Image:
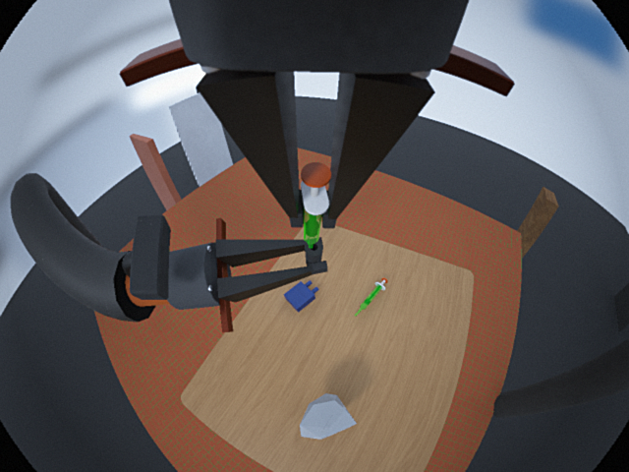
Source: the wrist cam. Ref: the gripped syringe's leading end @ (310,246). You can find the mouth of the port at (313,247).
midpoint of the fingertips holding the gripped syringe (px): (313,216)
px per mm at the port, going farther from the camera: 1.3
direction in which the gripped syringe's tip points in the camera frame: [-0.04, 0.38, 0.92]
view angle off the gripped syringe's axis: 20°
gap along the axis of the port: 0.2 mm
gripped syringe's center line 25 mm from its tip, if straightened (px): (310,233)
